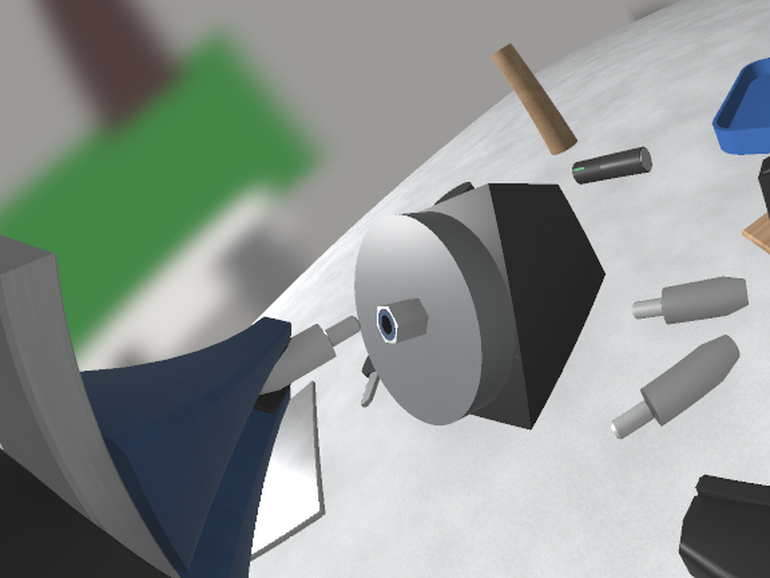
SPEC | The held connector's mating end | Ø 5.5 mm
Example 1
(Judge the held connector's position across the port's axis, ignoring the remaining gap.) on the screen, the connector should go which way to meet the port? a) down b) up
a

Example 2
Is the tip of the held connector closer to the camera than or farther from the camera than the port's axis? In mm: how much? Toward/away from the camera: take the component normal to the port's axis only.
farther, 4.0 mm

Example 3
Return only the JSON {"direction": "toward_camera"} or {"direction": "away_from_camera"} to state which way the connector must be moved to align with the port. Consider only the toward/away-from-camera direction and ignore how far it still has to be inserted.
{"direction": "toward_camera"}

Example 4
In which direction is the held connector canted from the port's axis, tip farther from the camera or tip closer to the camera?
closer

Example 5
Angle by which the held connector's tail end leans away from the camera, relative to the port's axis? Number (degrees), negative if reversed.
9

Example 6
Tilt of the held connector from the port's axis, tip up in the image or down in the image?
up

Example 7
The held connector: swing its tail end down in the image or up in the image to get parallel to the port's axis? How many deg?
up, 15 degrees
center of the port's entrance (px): [386, 324]
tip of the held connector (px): [357, 322]
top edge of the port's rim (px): [383, 315]
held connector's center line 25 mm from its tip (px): [284, 364]
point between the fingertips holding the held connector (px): [278, 358]
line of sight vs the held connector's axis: 76 degrees
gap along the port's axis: 7.1 mm
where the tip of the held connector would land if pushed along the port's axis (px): [378, 316]
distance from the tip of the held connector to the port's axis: 5.0 mm
